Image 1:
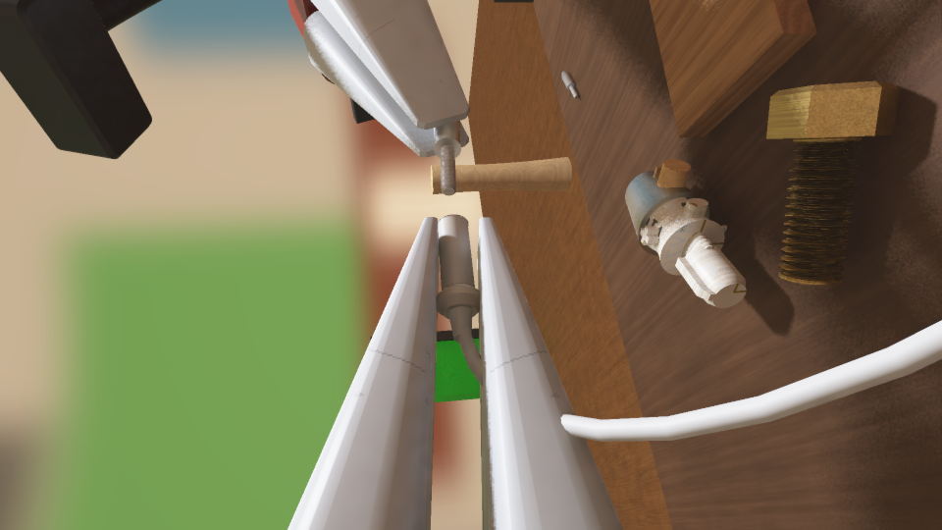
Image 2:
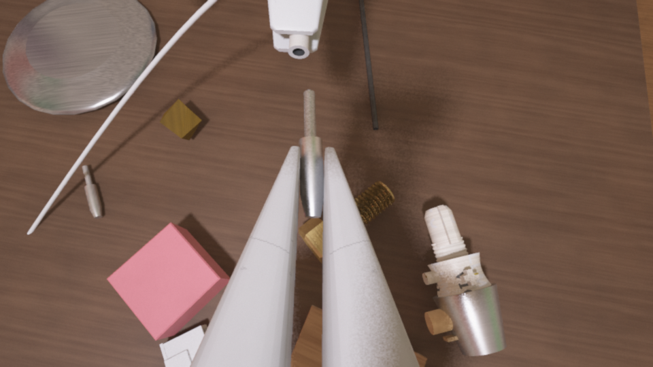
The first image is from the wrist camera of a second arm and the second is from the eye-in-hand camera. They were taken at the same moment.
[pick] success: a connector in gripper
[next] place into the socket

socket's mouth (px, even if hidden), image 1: (452, 225)
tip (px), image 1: (449, 191)
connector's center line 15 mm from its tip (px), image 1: (447, 155)
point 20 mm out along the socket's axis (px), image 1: (447, 166)
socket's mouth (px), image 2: (298, 52)
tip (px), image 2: (309, 91)
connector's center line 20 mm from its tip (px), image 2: (310, 146)
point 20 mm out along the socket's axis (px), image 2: (295, 102)
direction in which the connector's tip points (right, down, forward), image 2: [-0.04, -0.97, 0.23]
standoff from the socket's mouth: 15.5 mm
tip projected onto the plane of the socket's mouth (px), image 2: (311, 52)
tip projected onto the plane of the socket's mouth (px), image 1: (452, 237)
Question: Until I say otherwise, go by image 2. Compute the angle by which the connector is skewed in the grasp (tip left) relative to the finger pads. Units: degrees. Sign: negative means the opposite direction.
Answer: 3
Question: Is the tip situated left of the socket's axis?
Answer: no
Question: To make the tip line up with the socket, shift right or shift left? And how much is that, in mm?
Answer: 4.4 mm left
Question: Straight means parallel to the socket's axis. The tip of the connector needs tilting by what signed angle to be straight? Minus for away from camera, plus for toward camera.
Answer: -2°
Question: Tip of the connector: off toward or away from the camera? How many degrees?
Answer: Toward, 2°
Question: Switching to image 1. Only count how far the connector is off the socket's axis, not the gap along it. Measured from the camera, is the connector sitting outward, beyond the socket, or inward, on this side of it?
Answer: Outward
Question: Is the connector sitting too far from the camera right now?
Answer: Yes
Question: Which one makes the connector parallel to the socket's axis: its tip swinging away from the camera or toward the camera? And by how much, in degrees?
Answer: 4 deg away
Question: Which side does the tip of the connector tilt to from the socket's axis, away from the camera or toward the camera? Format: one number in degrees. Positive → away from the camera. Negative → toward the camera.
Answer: -4
